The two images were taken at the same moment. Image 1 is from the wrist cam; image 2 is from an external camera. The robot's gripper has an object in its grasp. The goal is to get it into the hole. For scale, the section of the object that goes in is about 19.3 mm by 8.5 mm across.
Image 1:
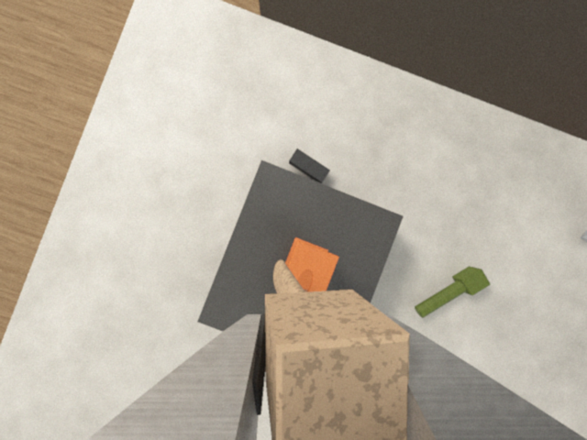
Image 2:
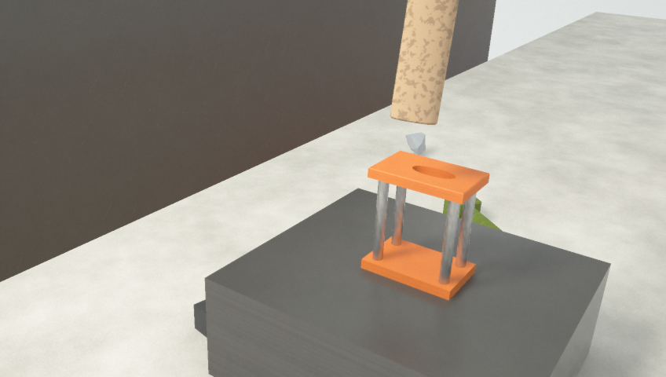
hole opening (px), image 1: (304, 283)
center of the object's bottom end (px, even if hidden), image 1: (280, 276)
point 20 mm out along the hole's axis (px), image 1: (306, 290)
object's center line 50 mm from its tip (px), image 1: (295, 307)
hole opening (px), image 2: (433, 172)
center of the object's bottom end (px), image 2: (413, 121)
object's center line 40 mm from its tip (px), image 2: (429, 19)
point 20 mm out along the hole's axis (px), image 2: (438, 128)
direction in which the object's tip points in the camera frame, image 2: [-0.13, 0.95, 0.28]
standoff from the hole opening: 26.8 mm
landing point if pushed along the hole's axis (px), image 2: (407, 182)
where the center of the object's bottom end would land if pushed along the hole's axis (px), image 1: (281, 268)
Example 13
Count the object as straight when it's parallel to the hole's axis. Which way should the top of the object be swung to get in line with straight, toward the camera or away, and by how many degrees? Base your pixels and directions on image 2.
Toward the camera, 7.5°
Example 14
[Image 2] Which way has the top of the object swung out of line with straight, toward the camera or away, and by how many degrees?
Away from the camera, 7.5°
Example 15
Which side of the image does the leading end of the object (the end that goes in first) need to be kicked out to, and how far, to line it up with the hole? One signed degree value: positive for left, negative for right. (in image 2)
-3.5°
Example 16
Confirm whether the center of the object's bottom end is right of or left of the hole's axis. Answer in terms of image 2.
left
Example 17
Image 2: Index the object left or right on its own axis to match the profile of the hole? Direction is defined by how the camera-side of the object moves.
left
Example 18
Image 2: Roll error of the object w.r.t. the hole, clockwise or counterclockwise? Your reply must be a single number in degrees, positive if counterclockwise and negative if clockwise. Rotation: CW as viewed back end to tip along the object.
21.8
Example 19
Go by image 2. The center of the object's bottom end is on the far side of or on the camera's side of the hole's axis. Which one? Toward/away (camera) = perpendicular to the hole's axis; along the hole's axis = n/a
camera's side
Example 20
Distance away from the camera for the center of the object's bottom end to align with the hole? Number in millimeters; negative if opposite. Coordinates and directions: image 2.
14.9
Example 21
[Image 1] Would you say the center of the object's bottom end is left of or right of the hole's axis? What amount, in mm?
left, 15.4 mm
